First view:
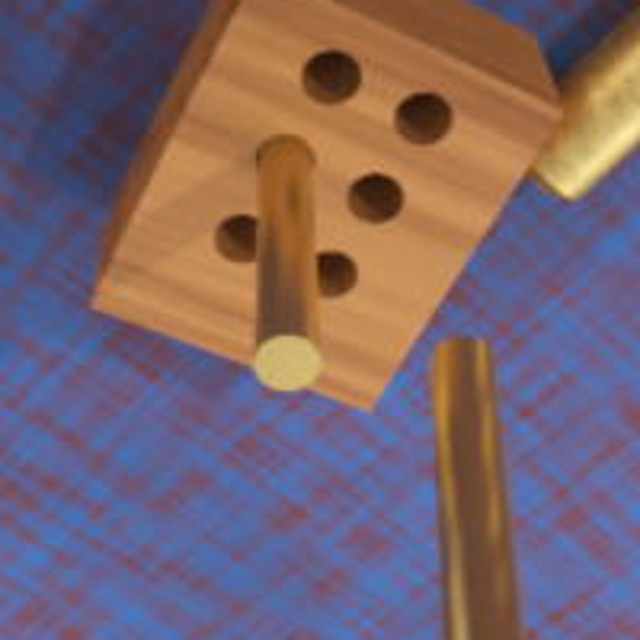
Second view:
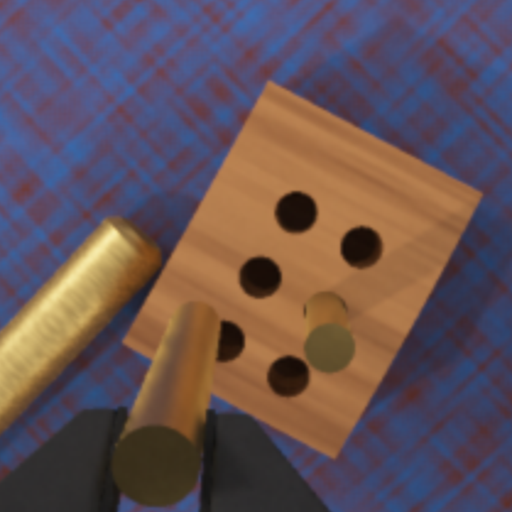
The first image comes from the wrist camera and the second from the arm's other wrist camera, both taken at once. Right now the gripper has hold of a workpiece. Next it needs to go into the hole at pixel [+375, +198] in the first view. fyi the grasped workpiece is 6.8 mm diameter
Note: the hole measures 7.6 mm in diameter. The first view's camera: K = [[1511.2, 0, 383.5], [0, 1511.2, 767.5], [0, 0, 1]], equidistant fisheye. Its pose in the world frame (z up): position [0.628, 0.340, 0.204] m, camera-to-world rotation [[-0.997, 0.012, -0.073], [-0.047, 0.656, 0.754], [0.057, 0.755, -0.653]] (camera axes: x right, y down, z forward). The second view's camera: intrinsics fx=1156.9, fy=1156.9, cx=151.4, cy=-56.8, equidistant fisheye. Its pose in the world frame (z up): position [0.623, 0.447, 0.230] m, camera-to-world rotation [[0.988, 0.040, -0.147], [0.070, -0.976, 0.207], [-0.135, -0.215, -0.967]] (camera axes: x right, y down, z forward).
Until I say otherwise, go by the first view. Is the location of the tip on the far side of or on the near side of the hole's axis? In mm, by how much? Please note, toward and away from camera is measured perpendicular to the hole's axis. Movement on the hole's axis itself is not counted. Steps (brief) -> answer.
Tip at (462, 363), hole at (375, 198)
Gap along the axis ≈ 44.8 mm
Pushed straight in, it lands at (428, 173)
Its miss has a component of 17.8 px to the near side
Scale that way ≈ 6.75 px/mm
Offset = 17.8 / 6.75 = 2.6 mm
=> 2.6 mm to the near side
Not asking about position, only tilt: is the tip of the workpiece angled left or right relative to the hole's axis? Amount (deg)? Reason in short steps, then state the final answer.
Tip at (462, 363)
30 mm back along its center line: (476, 536)
If it were straight, that would be at (494, 549)
The difference has a component of 16.7 px left
At about 11.18 px/mm, that's 16.7 / 11.18 = 1.5 mm
Its tail end leans asin(1.5 / 30) = 3° that way, so its tip points right
=> 3° right
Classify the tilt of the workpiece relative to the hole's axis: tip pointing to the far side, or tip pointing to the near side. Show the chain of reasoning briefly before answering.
If it were straight, the workpiece would be seen about 34° from end-on
It's seen about 31° from end-on
Its tail end leans 34 - 31 = 3° to the near side, so its tip points to the far side
=> far side
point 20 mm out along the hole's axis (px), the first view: (384, 275)
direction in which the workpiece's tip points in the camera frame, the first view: [0.00, -0.72, 0.69]
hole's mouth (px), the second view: (260, 277)
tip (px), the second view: (195, 325)
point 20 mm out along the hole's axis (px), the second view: (254, 286)
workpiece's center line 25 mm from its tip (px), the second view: (185, 359)
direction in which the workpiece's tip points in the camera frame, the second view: [0.08, 0.17, 0.98]
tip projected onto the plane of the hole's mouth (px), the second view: (220, 297)
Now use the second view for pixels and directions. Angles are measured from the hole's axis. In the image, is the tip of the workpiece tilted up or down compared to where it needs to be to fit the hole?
up
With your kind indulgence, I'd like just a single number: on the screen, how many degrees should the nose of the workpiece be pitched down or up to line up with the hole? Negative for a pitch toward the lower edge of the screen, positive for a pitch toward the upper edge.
-3°
